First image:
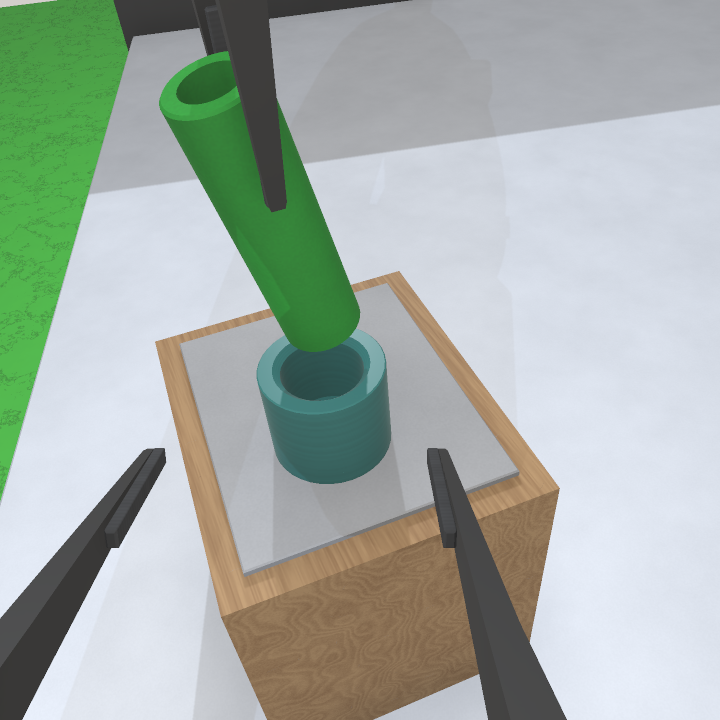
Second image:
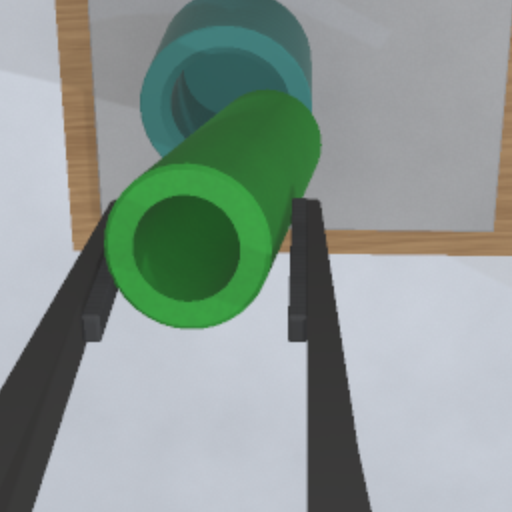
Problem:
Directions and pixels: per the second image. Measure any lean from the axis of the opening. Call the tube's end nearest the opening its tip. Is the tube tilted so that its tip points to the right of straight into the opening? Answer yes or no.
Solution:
yes
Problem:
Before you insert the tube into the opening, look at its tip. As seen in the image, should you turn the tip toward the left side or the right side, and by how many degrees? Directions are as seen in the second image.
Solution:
The left side, 7.7 degrees
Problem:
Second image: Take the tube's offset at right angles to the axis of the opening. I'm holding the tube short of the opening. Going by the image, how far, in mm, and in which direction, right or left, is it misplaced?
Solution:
10.0 mm, right
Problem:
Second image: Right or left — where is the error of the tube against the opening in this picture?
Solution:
Right
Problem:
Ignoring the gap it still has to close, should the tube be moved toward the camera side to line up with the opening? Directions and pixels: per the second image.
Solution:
Yes
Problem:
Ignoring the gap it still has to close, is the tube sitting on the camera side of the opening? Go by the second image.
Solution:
No
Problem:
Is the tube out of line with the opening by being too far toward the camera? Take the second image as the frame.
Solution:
No
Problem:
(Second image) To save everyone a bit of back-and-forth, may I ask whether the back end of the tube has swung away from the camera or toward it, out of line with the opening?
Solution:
Toward
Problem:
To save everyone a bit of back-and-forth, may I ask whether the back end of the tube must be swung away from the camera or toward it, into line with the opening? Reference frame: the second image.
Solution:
Away
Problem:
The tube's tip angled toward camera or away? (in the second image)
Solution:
away
